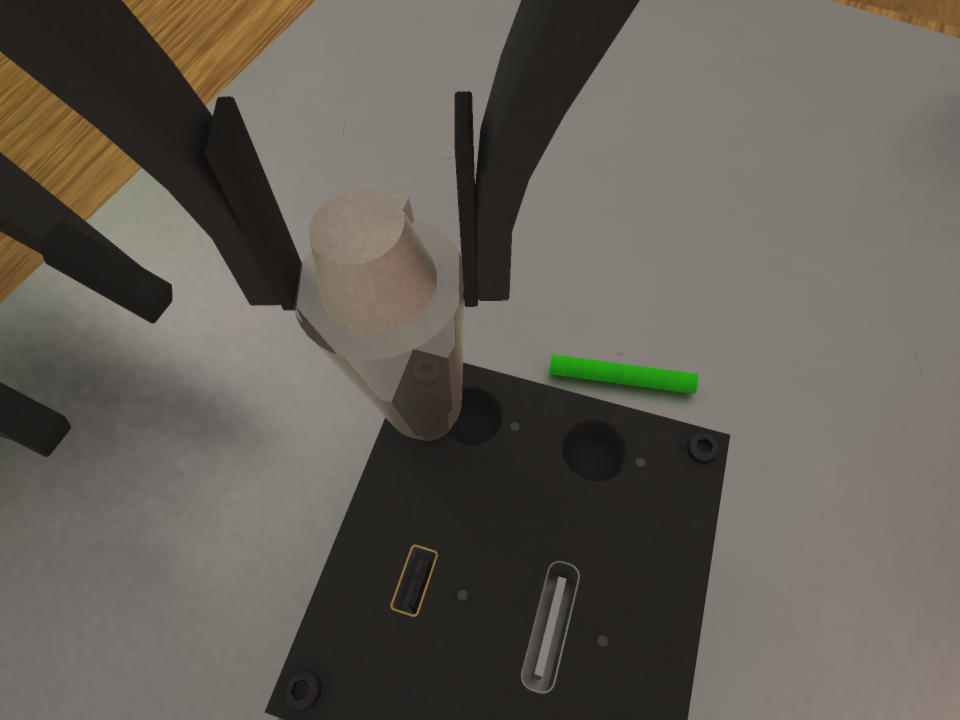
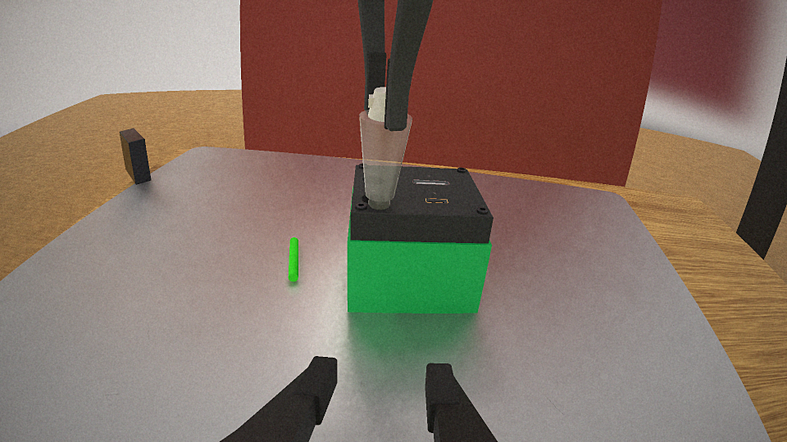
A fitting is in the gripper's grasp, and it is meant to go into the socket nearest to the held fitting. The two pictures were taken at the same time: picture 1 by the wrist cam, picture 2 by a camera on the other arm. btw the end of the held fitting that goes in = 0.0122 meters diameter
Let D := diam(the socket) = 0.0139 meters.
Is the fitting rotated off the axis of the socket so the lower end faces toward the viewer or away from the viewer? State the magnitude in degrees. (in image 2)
3.9° away

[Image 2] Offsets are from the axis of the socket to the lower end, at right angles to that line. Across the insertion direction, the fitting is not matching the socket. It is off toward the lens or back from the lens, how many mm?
Toward the lens, 9 mm.

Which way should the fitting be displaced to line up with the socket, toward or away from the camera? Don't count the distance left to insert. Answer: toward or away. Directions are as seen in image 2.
away

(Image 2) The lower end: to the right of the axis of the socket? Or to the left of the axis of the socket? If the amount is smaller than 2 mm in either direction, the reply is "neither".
Right
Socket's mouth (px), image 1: [471, 415]
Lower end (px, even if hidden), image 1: [429, 416]
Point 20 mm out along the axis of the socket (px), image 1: [468, 374]
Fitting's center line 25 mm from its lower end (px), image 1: [409, 363]
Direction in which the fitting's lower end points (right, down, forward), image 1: [0.09, 0.47, 0.88]
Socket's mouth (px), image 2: [373, 198]
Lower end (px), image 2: [379, 204]
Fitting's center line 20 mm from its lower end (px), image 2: [381, 172]
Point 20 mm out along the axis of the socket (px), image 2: [374, 166]
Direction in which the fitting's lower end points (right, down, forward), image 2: [-0.08, 0.85, 0.53]
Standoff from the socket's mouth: 1 mm
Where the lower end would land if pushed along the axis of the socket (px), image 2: [379, 205]
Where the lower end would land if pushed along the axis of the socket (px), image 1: [429, 417]

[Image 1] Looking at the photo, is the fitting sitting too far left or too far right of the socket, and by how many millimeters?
Too far left, 9 mm
